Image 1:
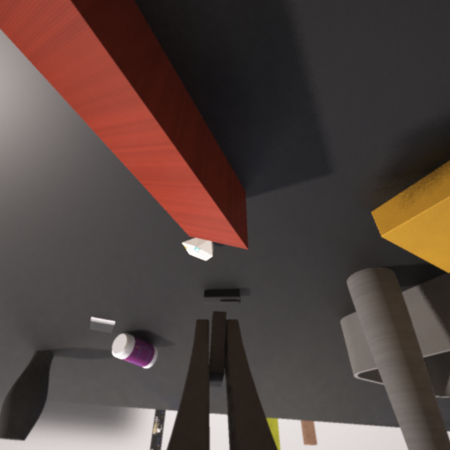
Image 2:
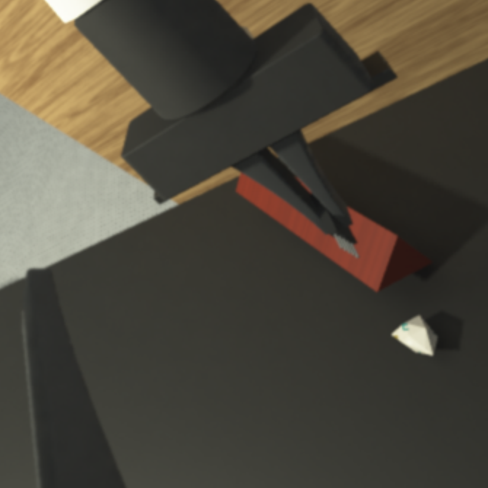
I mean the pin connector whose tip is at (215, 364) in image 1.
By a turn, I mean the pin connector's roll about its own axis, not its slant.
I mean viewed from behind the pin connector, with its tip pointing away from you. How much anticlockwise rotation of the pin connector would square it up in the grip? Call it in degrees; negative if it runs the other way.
4
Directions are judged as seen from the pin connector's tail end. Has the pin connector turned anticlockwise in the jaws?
No
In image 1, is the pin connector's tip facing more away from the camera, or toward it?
Away
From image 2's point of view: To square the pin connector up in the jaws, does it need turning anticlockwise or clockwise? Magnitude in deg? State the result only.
4° clockwise
